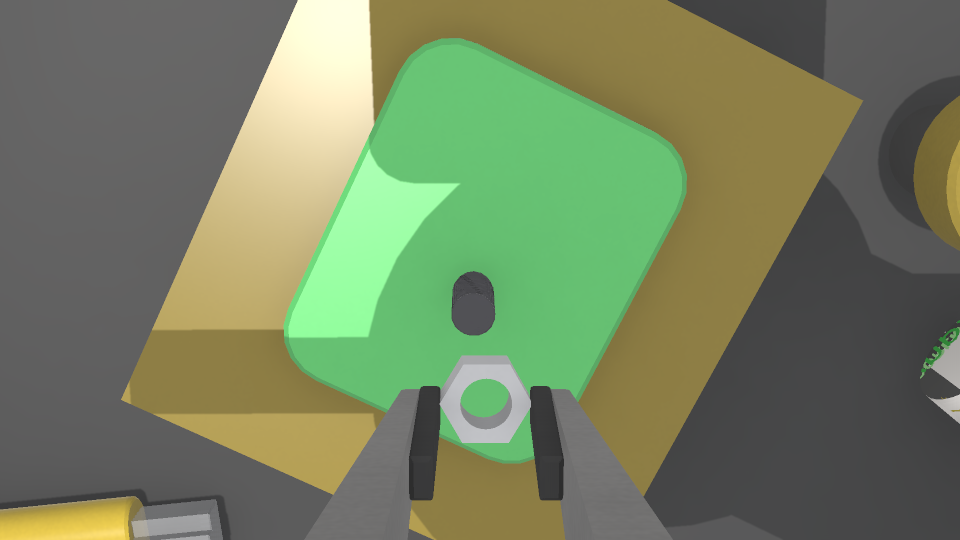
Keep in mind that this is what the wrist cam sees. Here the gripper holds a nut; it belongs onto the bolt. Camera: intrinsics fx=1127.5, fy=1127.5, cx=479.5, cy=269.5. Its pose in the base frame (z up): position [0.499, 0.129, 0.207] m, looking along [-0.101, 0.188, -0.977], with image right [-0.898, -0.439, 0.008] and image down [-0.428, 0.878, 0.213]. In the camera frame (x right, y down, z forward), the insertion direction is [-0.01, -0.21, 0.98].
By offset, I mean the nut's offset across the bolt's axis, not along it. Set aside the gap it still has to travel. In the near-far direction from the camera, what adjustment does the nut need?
Move it nearer the camera.
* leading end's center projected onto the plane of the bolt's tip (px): (482, 365)
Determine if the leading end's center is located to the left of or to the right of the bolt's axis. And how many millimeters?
1.1 mm right
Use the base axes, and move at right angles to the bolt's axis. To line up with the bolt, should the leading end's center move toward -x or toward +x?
+x
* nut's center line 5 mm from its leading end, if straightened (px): (484, 406)
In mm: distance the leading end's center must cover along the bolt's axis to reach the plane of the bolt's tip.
Unclear from nearly end-on: roughly 2 to 18 mm. A side view would settle it.
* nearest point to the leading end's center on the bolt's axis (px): (473, 338)
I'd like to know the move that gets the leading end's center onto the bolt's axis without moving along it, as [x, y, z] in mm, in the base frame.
[4.2, -5.7, 0.0]
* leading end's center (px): (483, 392)
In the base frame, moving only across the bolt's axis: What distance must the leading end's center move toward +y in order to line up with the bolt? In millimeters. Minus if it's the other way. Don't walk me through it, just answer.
-5.7
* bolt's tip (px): (473, 315)
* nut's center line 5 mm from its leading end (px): (486, 403)
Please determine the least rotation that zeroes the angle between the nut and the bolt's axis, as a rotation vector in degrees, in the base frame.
[-4, 1, 0]
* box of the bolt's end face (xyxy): [451, 293, 495, 335]
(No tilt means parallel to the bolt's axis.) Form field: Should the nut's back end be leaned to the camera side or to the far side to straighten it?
The back end should be leaned 3.5° to the far side.
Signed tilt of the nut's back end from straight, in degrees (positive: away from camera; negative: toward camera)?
-3.5°
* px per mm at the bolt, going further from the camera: 7.3
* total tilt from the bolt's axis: 4.4°
